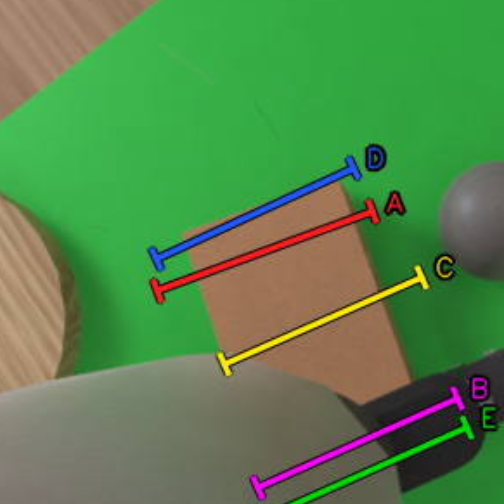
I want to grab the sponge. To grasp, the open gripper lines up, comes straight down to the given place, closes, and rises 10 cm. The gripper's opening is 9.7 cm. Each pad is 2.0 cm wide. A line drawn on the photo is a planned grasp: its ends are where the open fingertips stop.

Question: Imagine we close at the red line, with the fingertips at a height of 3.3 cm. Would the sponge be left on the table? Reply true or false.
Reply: true
